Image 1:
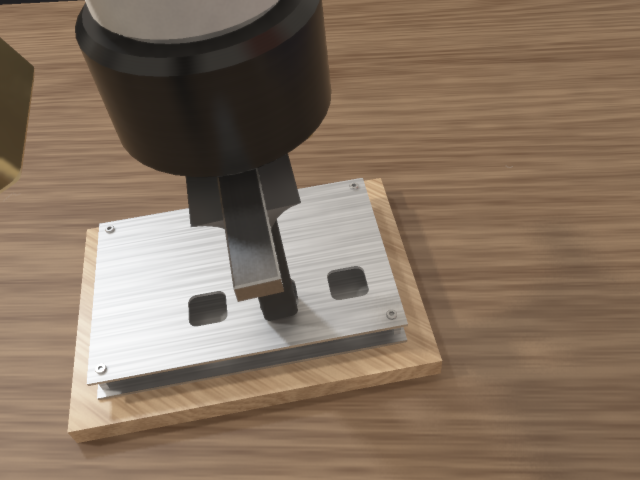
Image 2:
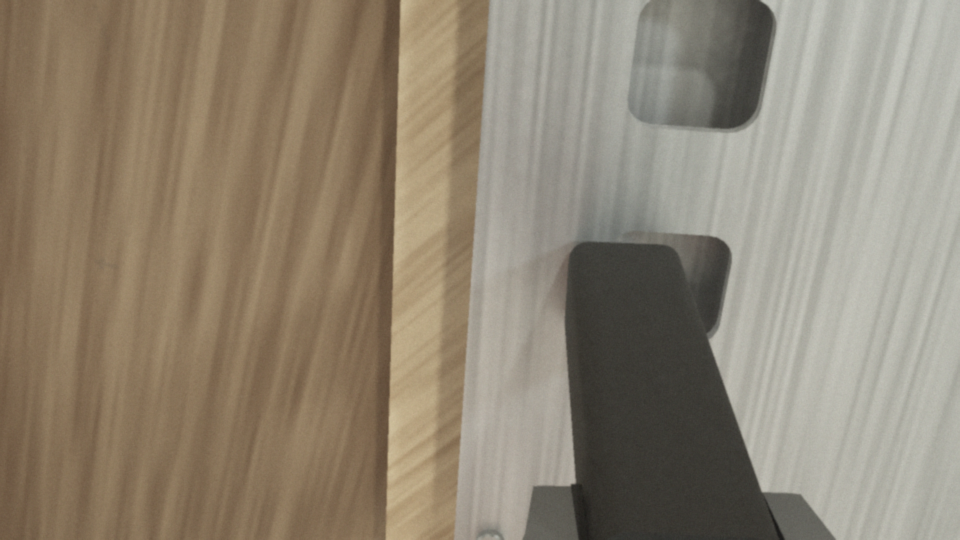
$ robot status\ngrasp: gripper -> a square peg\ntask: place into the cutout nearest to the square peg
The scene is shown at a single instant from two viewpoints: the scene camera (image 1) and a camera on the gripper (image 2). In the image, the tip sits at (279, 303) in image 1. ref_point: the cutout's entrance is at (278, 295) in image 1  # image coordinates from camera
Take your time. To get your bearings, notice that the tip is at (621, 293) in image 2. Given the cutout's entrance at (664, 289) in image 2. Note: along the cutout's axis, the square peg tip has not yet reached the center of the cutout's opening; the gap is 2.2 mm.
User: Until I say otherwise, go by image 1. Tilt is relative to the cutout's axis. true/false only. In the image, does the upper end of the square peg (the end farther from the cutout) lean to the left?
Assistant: true

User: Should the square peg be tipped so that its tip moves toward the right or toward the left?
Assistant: Its tip should move toward the left.

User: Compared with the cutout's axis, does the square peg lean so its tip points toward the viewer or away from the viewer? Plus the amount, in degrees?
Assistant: Away, 1.4 degrees

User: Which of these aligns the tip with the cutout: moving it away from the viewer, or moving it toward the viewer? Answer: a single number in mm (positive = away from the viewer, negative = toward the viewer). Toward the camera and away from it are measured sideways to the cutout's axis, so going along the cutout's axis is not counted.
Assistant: +6.1

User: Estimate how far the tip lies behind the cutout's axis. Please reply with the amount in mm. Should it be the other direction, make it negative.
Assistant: -6.1

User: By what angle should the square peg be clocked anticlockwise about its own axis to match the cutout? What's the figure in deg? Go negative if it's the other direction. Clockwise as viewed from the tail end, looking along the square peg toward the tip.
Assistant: -2.2
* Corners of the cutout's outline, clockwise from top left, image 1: (257, 283), (294, 277), (299, 307), (261, 314)
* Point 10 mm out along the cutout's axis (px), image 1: (275, 281)
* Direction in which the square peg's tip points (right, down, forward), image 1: [0.10, 0.63, 0.77]
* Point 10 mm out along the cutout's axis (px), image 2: (676, 325)
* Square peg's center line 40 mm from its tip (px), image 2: (656, 473)
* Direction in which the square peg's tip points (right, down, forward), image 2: [0.05, -0.40, 0.91]
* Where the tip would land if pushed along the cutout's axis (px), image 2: (619, 286)
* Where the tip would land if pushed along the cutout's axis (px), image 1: (279, 306)
